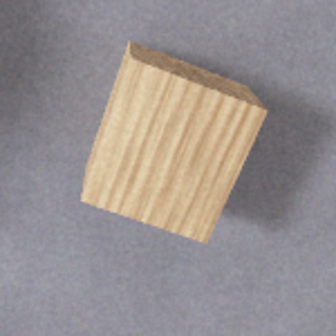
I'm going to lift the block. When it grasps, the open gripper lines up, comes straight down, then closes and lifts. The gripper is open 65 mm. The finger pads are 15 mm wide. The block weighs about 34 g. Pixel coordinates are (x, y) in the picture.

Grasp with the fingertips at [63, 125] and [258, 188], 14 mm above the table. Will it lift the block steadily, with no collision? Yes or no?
Yes
